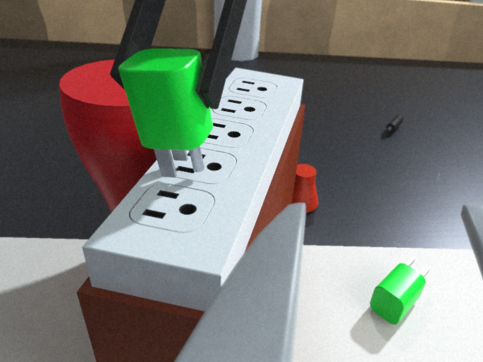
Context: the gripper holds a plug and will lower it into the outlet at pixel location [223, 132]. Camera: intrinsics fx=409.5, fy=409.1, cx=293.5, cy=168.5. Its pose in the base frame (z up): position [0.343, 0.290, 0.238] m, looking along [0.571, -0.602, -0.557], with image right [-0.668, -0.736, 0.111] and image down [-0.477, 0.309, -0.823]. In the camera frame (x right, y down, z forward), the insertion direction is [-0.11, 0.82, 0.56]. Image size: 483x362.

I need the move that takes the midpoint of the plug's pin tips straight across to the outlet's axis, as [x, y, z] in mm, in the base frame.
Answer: [23.3, -34.9, 0.0]
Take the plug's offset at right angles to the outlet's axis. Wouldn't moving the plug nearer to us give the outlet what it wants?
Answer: No
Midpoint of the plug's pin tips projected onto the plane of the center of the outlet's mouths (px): (186, 174)
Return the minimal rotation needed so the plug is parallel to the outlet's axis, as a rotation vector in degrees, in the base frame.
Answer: [7, -5, 0]
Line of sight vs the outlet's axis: 60.4 degrees
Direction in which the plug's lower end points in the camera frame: [0.04, 0.82, 0.58]
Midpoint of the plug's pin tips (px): (186, 169)
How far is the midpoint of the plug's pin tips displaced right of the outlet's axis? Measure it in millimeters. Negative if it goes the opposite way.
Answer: -17.3
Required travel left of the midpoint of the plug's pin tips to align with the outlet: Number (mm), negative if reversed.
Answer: -17.3
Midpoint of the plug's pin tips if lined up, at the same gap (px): (223, 127)
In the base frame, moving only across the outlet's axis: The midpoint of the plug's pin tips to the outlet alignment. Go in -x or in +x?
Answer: +x
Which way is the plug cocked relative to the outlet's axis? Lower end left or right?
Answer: Right
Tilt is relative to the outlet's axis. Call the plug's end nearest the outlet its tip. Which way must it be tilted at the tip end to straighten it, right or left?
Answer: left
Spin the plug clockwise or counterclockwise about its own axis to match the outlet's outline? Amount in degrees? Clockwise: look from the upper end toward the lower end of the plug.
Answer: 0.0 degrees
